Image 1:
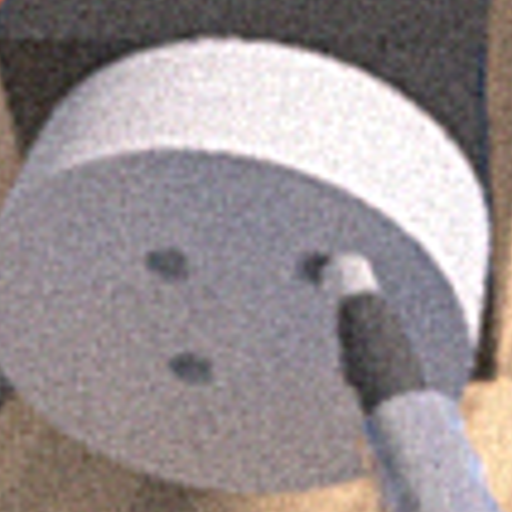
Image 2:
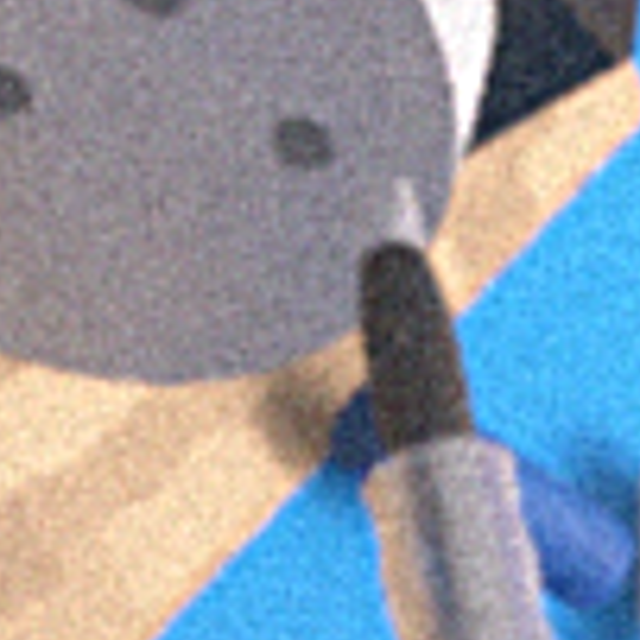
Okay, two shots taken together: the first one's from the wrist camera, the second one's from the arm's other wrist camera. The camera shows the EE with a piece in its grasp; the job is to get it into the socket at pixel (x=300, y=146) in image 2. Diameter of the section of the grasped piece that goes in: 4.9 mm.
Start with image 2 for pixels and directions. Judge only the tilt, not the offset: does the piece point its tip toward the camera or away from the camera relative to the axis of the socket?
toward
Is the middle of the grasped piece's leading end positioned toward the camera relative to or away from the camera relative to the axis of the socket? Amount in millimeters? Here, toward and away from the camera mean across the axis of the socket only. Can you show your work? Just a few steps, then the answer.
Image 2: tip at [379, 194], socket at [300, 146]
Image 1: tip at [344, 273], socket at [319, 271]
Let g be the gap along the axis, d the offset away from image 2's camera, and s the offset to the right in image 2
s ≈ 6.9 mm
In image 2 it looks 1.4 mm out along the axis: 0.6 g + 0.8 d - 0.03 s = 1.4
In image 1 it looks 2.6 mm across the axis (right is positive): 0.76 d + 0.65 s = 2.6
Solving: g = 6.0 mm, d = -2.5 mm
Final answer: toward, 2.5 mm
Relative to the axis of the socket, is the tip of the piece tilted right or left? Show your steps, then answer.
Tip at [379, 194]
30 mm back along its center line: [451, 540]
If it were straight, that would be at [294, 470]
The difference has a component of 176.4 px right
At about 15.34 px/mm, that's 176.4 / 15.34 = 11.5 mm
Its tail end leans asin(11.5 / 30) = 23° that way, so its tip points left
Final answer: left
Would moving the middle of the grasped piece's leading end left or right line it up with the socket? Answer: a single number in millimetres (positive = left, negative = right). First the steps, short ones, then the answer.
Tip at [379, 194], socket at [300, 146]
Gap along the axis ≈ 6.1 mm
Pushed straight in, it lands at [392, 149]
Its miss has a component of 88.4 px right
Scale that way ≈ 12.74 px/mm
Offset = 88.4 / 12.74 = 6.9 mm
Final answer: +6.9
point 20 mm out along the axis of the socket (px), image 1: [284, 410]
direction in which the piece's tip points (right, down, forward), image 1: [-0.37, -0.48, 0.80]
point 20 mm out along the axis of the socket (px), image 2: [240, 305]
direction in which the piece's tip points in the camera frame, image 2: [-0.23, -0.74, 0.63]
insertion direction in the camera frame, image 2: [0.09, -0.55, 0.83]
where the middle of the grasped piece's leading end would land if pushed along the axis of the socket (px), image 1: [353, 234]
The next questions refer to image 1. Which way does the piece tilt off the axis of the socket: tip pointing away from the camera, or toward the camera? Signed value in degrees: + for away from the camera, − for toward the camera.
+12
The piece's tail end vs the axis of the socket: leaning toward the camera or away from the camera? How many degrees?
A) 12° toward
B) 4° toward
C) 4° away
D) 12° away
A
